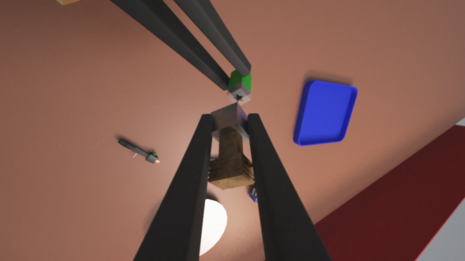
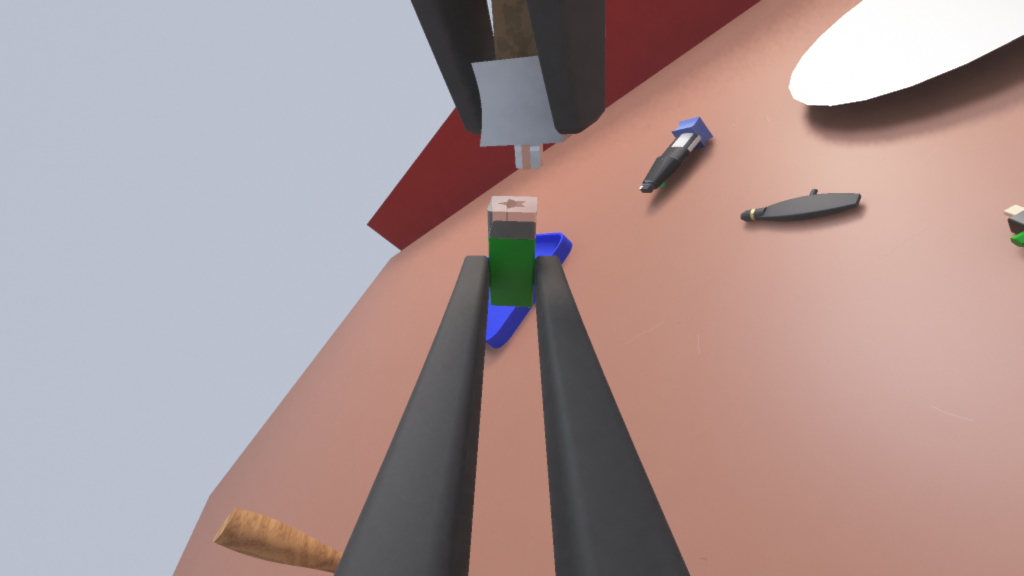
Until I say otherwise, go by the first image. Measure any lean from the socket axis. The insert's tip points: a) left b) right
a

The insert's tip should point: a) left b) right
b

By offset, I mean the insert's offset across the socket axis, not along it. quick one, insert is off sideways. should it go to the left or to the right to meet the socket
to the right

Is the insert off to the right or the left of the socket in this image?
The left

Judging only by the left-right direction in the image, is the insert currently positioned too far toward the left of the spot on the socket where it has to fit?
Yes

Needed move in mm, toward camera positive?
1 mm

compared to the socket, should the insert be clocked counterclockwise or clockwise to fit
counterclockwise

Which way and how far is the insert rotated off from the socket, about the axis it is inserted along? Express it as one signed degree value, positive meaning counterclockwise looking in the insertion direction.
-10°
